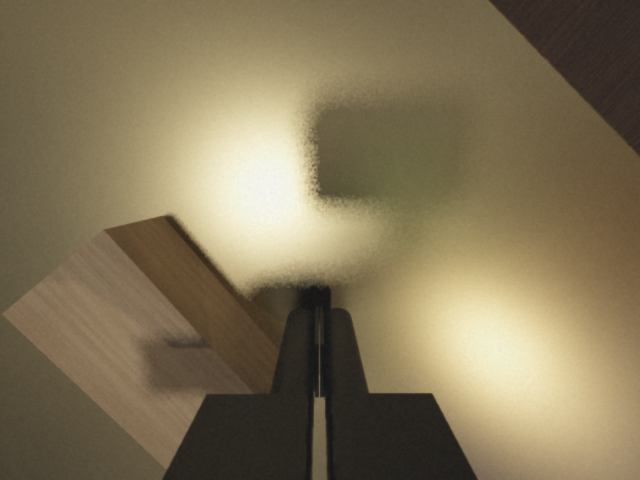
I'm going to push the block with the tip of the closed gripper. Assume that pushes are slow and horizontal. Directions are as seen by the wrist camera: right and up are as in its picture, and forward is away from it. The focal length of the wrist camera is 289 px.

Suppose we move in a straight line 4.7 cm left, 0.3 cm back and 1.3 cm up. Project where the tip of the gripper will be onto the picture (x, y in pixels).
(195, 297)

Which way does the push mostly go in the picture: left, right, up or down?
left

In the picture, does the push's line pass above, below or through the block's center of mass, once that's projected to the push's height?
Above it

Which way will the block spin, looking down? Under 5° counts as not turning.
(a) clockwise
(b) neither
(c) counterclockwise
c

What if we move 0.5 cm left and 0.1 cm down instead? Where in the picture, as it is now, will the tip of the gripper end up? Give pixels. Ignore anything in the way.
(305, 331)
